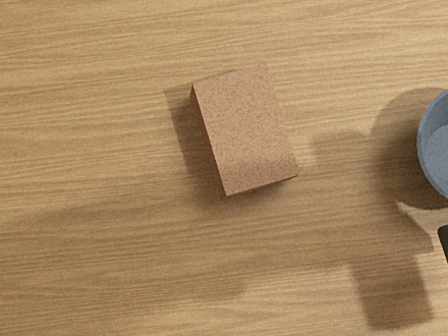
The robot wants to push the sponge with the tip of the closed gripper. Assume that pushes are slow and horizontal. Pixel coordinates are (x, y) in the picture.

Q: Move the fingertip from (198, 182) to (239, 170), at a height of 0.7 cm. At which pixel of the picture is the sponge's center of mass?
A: (242, 133)

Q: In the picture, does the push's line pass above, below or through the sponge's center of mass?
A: Below it

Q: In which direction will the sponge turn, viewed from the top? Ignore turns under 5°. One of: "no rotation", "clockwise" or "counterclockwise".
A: counterclockwise
